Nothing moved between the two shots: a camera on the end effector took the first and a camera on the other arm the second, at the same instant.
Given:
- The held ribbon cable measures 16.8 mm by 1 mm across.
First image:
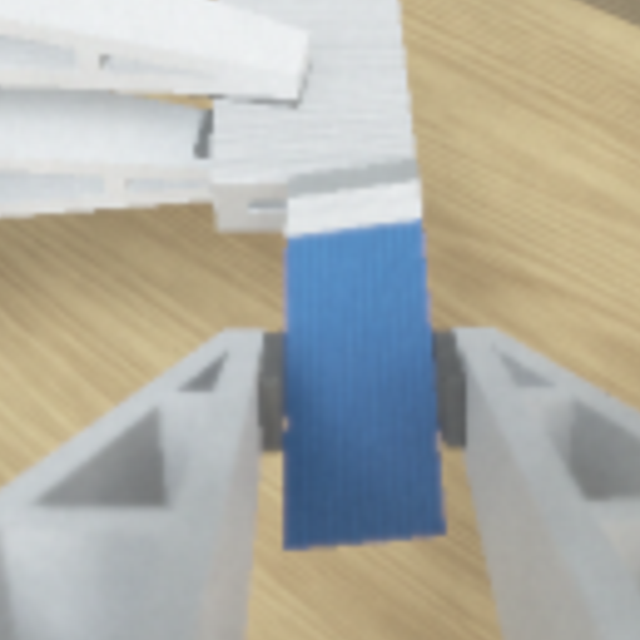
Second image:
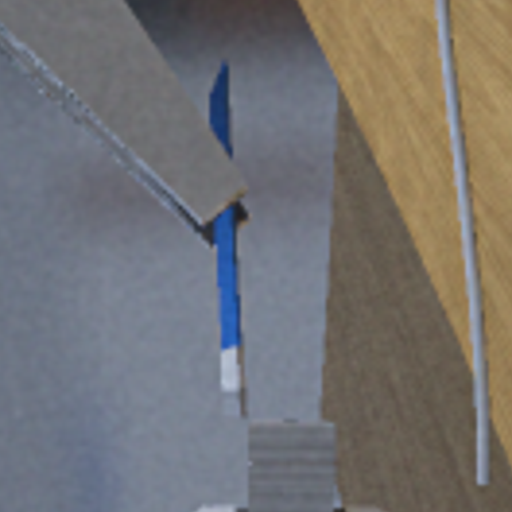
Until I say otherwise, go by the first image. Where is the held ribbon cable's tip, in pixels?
(352, 169)

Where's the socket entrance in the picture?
(314, 205)

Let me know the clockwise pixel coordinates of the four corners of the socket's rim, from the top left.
(249, 203), (379, 199), (379, 206), (249, 210)

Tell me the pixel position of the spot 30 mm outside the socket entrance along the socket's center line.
(322, 402)

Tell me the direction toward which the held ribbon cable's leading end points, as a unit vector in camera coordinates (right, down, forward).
[-0.03, -0.73, 0.68]

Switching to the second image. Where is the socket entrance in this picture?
(289, 421)

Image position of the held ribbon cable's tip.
(234, 415)

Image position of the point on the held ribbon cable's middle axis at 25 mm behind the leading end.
(226, 249)

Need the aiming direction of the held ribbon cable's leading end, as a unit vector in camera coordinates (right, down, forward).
[0.05, 1.00, 0.01]

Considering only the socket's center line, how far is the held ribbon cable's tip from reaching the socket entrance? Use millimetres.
0.8 mm

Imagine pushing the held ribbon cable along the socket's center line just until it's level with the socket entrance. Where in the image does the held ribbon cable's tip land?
(234, 421)

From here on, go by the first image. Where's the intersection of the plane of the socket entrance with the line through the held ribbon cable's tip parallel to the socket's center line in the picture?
(352, 165)

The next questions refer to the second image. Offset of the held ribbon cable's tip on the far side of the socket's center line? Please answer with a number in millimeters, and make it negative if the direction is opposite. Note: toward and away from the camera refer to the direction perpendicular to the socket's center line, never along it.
5.0

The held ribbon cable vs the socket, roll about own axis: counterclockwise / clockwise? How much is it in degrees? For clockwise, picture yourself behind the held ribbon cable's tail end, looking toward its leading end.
11° counterclockwise

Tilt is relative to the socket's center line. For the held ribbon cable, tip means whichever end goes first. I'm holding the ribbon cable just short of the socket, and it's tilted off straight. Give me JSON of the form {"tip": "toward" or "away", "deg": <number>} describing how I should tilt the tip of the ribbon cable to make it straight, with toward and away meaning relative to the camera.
{"tip": "toward", "deg": 2}

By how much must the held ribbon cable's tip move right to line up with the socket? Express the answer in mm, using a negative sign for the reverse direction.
8.0

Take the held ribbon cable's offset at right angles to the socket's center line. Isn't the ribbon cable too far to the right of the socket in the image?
No

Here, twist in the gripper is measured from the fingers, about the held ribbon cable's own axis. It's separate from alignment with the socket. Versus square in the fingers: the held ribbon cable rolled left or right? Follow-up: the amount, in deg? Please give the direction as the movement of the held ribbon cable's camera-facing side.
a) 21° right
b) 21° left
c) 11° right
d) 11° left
c

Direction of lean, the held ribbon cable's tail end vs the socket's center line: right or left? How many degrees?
3° left

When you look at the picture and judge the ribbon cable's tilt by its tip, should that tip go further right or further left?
The tip should go further left.
